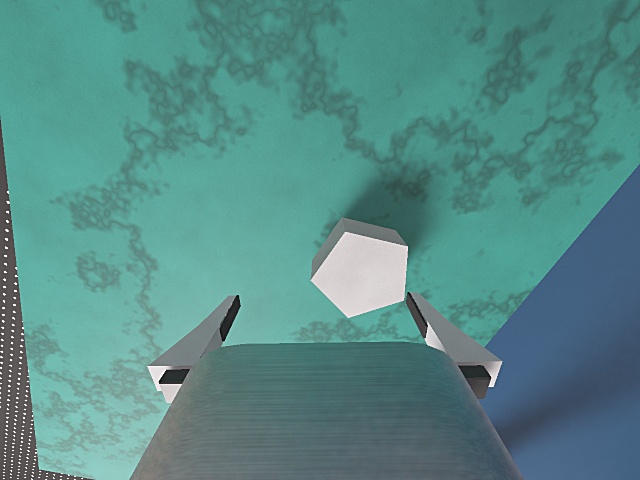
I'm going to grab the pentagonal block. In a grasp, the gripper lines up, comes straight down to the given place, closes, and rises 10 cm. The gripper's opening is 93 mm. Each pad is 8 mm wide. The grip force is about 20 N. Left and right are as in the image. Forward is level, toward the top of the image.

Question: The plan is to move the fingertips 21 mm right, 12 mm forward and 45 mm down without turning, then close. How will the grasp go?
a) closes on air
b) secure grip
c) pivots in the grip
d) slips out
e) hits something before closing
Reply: b

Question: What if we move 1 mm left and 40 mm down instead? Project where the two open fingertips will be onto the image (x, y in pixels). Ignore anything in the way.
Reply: (254, 266) and (386, 263)

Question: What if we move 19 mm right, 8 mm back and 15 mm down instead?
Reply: (279, 295) and (427, 292)

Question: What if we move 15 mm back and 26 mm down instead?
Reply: (254, 294) and (391, 292)
